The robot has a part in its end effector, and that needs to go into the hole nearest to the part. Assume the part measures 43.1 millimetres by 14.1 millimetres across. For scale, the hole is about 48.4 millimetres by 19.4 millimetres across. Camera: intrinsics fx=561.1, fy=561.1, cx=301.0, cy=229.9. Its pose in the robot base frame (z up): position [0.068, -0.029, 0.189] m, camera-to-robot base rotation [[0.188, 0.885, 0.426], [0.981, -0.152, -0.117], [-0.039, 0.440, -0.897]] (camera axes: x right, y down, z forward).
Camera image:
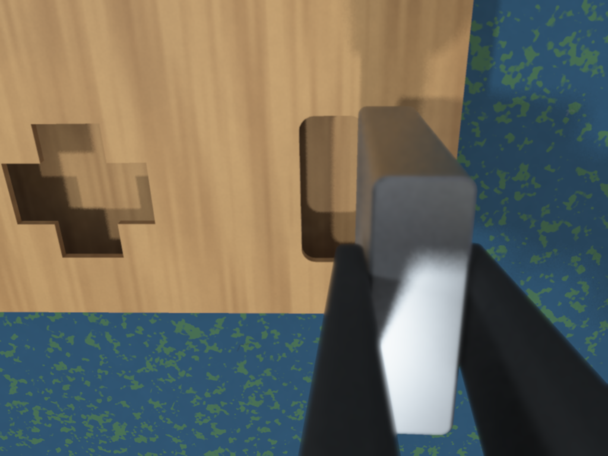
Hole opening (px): (331, 193)
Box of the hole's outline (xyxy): [298, 115, 365, 262]
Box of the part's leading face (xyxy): [356, 107, 415, 266]
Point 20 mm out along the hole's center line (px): (332, 221)
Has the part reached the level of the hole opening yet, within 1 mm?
No
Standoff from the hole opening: 26.3 mm
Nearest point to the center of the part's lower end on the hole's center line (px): (332, 231)
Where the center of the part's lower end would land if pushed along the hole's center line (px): (375, 158)
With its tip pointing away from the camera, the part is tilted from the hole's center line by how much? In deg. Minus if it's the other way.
6
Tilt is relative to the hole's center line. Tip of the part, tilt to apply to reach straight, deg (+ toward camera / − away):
6°
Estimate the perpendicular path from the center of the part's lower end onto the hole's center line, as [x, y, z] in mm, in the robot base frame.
[9.0, -14.8, 0.0]
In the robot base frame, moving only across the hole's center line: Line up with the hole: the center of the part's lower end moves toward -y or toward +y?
-y
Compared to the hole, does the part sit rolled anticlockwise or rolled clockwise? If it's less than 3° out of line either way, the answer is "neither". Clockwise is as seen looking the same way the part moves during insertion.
neither
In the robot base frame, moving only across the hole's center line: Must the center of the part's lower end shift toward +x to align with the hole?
Yes
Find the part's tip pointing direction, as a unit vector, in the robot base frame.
[0.10, 0.01, -1.00]
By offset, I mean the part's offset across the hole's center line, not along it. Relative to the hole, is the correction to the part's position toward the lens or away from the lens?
Away from the lens
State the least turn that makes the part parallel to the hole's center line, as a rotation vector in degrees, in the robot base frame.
[0, 6, 0]
